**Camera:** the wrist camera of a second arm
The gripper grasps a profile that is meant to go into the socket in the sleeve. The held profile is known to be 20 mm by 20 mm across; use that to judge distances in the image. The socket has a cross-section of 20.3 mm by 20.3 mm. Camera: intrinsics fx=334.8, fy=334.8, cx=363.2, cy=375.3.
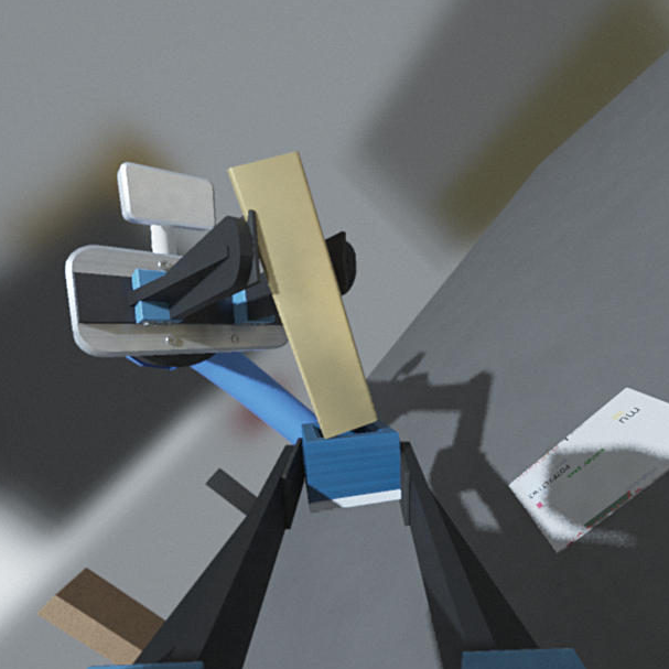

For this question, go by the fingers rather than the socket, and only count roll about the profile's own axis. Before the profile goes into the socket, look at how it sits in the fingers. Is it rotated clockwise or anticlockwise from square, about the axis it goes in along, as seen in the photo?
It's rotated clockwise from square.
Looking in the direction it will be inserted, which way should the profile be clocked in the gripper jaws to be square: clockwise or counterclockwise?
Counterclockwise
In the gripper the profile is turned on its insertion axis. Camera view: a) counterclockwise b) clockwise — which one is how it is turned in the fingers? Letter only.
b
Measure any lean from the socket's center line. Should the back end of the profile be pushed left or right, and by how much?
Right, 14°
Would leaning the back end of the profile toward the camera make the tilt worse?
Yes
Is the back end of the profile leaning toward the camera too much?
Yes
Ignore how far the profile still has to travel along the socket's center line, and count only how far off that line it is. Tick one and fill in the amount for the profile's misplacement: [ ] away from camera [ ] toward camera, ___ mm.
Toward camera, 6.0 mm
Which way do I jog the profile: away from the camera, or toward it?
away
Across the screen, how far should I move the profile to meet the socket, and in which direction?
0.9 mm to the left
